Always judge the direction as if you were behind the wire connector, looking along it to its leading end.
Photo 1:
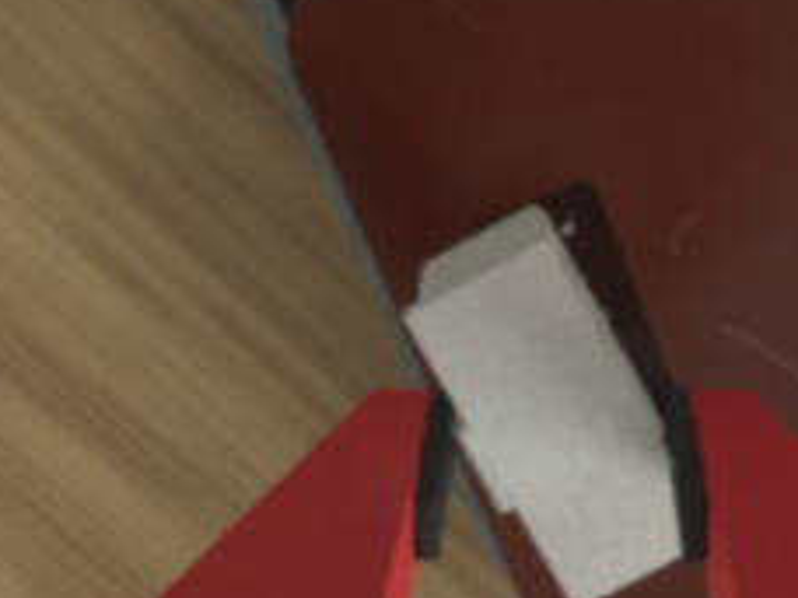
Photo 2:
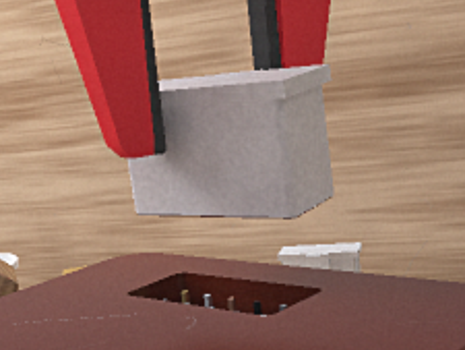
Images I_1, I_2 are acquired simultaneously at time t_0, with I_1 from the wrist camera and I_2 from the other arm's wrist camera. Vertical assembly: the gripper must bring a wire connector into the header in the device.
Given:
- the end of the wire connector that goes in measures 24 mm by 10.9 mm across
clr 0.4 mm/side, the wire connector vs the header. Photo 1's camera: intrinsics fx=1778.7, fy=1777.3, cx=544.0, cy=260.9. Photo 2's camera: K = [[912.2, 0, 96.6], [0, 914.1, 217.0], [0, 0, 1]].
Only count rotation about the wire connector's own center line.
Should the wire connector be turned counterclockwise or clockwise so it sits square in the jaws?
Clockwise
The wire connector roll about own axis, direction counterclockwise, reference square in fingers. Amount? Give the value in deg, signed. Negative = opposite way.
28
